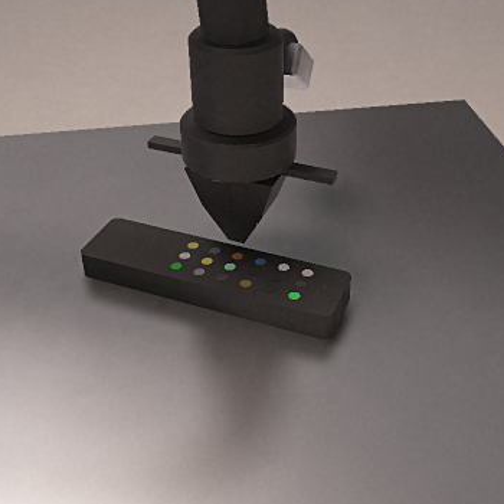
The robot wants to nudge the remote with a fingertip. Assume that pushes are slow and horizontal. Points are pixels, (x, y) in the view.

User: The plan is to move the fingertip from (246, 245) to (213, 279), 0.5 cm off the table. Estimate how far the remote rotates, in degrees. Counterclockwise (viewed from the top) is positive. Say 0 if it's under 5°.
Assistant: 0
